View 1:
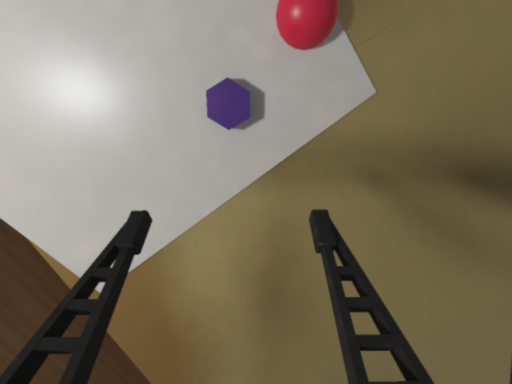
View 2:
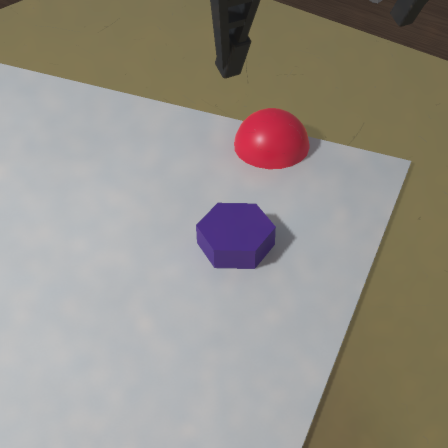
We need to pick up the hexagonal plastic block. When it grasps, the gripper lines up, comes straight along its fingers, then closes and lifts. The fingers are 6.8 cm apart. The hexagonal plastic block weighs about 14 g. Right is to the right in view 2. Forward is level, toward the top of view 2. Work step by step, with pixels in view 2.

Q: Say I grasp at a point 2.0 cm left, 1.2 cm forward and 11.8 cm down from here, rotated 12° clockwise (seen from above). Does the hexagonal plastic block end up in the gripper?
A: Open fingertips: (190, 264) and (319, 235)
Their height above the table: 1.5 cm
Way in: clear.
Between the pads: nothing. They close 0.2 cm short of it.
Answer: No.
